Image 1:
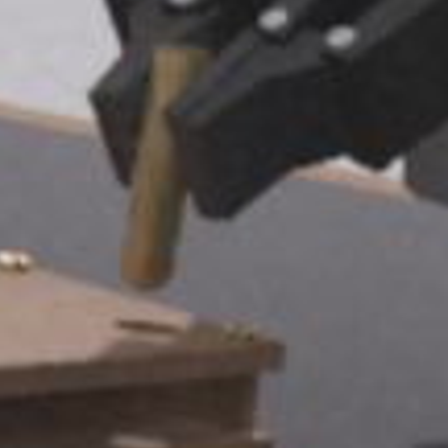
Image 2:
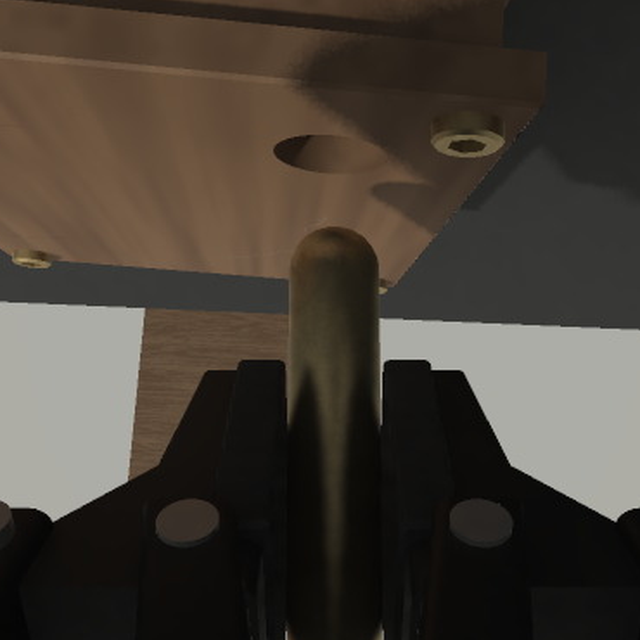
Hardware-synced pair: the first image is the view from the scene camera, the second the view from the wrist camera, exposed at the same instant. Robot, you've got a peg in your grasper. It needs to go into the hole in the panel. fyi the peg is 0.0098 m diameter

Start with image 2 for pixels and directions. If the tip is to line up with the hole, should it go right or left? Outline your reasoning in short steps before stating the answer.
Tip at [334, 228], hole at [330, 155]
Gap along the axis ≈ 7.0 mm
Pushed straight in, it lands at [338, 166]
Its miss has a component of 8.7 px right
Scale that way ≈ 9.28 px/mm
Offset = 8.7 / 9.28 = 0.9 mm
Final answer: left
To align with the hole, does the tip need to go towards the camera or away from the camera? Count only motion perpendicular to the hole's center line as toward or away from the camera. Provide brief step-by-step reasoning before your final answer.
Image 2: tip at [334, 228], hole at [330, 155]
Image 1: tip at [143, 291], hole at [147, 327]
Let g be the gap along the axis, d the offset away from image 2's camera, and s the offset to the right in image 2
s ≈ 0.9 mm
In image 2 it looks 7.7 mm out along the axis: 0.94 g + 0.33 d = 7.7
In image 1 it looks -1.5 mm across the axis (right is positive): -0.67 d + 0.74 s = -1.5
Solving: g = 7.1 mm, d = 3.2 mm
Final answer: towards
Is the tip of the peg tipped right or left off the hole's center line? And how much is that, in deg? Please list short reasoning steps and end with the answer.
Tip at [334, 228]
30 mm back along its center line: [334, 510]
If it were straight, that would be at [314, 509]
The difference has a component of 19.3 px right
At about 9.63 px/mm, that's 19.3 / 9.63 = 2.0 mm
Its rear end leans asin(2.0 / 30) = 4° that way, so its tip points left
Final answer: 4° left
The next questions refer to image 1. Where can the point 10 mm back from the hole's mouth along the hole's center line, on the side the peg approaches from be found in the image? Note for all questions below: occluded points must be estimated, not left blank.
[153, 272]
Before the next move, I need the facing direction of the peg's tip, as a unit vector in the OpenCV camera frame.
[-0.15, 0.97, 0.19]
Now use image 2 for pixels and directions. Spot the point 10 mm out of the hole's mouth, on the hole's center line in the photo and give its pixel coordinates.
[324, 248]
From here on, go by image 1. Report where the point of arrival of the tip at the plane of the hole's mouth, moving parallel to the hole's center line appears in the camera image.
[138, 329]
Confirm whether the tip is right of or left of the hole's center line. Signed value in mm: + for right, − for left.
-1.5
